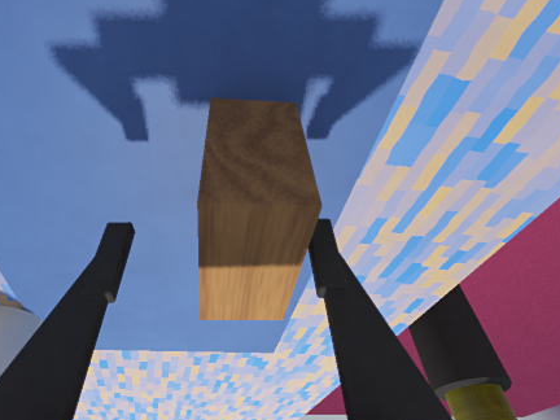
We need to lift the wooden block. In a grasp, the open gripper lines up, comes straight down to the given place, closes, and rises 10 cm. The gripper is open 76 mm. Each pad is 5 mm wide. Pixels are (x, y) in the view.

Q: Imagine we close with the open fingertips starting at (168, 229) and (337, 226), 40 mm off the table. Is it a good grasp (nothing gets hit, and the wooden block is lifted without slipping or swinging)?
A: Yes.
